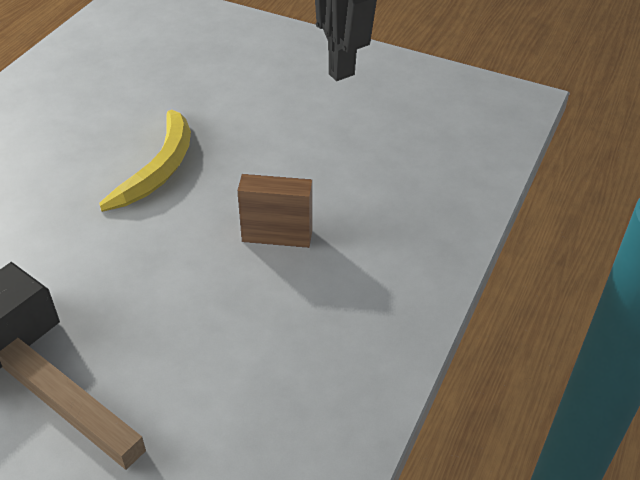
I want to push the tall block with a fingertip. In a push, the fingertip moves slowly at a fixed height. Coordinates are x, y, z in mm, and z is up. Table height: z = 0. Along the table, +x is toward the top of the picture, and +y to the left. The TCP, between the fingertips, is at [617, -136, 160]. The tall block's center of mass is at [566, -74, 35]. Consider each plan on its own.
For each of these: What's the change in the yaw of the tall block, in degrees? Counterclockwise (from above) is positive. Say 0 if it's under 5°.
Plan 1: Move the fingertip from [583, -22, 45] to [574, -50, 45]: 0
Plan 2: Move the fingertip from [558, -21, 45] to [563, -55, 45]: 0
